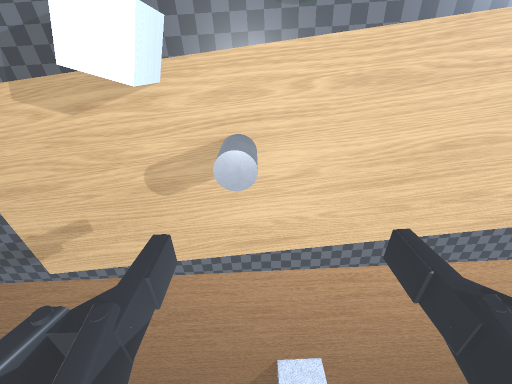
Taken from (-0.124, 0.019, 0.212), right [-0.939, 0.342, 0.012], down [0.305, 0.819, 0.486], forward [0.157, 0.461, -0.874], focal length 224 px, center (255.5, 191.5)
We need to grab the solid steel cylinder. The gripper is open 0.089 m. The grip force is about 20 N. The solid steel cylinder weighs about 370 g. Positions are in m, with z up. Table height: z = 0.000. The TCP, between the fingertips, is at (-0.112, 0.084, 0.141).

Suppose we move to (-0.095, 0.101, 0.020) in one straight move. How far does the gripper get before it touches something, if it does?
All the way

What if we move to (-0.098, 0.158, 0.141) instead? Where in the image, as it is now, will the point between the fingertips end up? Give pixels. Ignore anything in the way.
(295, 342)

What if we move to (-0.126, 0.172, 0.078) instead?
(318, 263)
